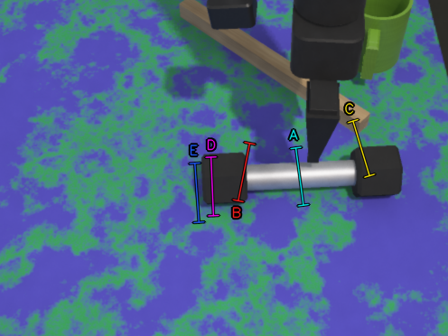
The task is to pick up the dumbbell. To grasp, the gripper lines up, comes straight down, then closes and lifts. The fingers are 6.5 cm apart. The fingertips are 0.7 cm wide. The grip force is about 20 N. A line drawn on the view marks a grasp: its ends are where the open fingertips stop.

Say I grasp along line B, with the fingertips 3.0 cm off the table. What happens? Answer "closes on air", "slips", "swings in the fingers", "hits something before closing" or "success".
slips
